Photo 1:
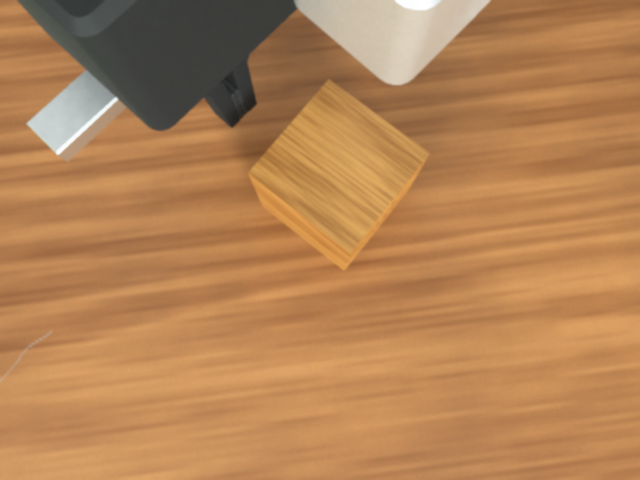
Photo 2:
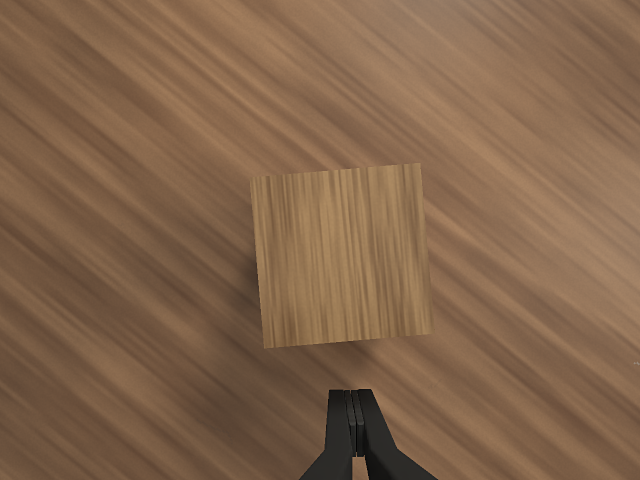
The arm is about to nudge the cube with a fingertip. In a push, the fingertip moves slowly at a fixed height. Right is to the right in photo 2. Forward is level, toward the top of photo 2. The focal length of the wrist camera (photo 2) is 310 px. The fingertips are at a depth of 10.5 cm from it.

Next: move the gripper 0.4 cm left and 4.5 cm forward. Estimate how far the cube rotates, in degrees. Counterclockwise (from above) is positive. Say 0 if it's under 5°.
0
